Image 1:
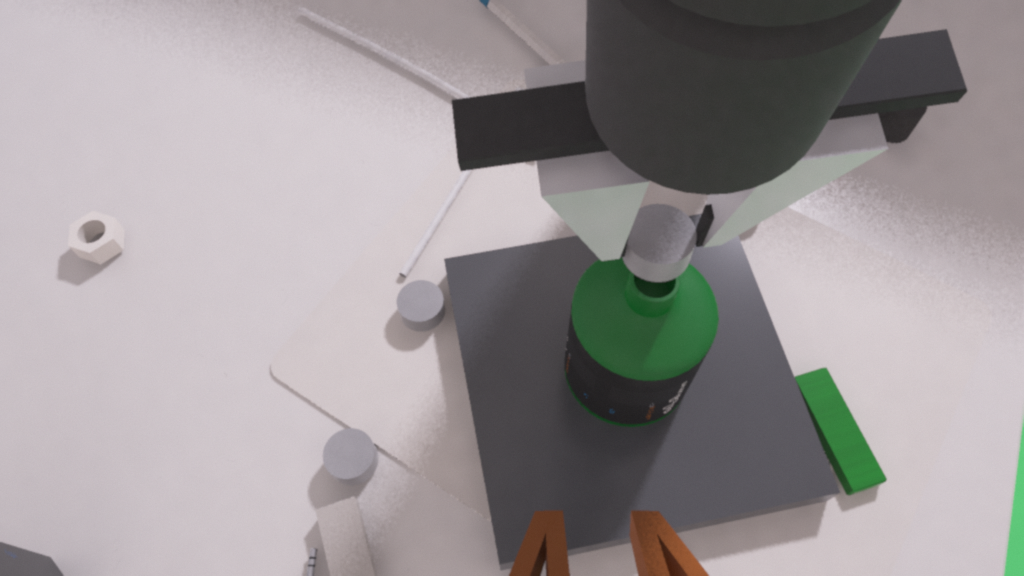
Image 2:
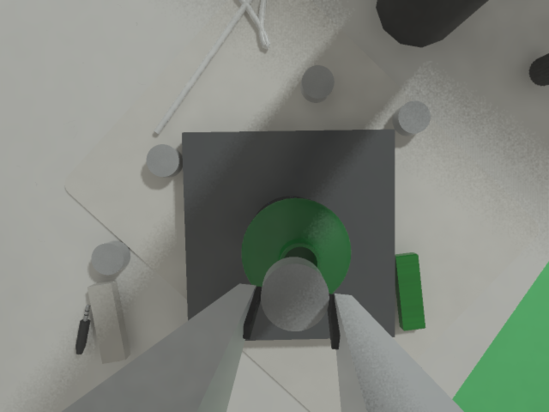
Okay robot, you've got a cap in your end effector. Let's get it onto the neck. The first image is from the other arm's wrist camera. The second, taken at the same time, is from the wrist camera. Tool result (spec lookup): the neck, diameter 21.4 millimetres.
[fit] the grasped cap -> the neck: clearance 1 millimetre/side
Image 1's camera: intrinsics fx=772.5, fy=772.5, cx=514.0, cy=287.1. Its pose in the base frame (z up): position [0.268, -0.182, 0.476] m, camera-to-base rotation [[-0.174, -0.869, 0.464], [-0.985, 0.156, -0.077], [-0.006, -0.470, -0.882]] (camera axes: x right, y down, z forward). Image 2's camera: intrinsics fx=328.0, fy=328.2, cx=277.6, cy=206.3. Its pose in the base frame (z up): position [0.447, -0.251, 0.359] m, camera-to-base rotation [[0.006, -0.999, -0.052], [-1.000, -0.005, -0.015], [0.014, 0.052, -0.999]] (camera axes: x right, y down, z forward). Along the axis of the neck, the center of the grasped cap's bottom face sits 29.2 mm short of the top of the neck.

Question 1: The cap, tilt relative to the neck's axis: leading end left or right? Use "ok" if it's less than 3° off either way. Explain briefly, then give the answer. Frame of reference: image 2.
Leading end at (293, 287)
10 mm back along its center line: (294, 294)
If it were straight, that would be at (295, 295)
The difference has a component of 0.6 px left
At about 2.56 px/mm, that's 0.6 / 2.56 = 0.2 mm
Its rear end leans asin(0.2 / 10) = 1° that way, so its leading end points right
Final answer: ok
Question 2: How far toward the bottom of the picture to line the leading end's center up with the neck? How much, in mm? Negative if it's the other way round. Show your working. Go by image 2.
Leading end at (293, 287), neck at (300, 263)
Gap along the axis ≈ 29.2 mm
Pushed straight on, it lands at (290, 270)
Its miss has a component of 6.5 px toward the bottom of the picture
Scale that way ≈ 1.94 px/mm
Offset = 6.5 / 1.94 = 3.4 mm
Final answer: -3.4
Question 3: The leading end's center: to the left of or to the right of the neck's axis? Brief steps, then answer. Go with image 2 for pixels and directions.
Leading end at (293, 287), neck at (300, 263)
Gap along the axis ≈ 29.2 mm
Pushed straight on, it lands at (290, 270)
Its miss has a component of 10.2 px left
Scale that way ≈ 1.96 px/mm
Offset = 10.2 / 1.96 = 5.2 mm
Final answer: left
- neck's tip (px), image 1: (654, 279)
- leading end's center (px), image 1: (655, 252)
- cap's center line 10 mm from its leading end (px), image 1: (659, 238)
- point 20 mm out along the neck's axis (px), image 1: (662, 255)
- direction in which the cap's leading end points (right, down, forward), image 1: [0.03, 0.47, 0.88]
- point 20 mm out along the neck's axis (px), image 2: (303, 273)
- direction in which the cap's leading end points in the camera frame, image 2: [0.01, -0.05, 1.00]
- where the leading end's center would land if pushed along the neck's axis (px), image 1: (644, 288)
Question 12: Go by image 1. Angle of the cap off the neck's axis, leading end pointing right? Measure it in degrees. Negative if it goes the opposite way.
1
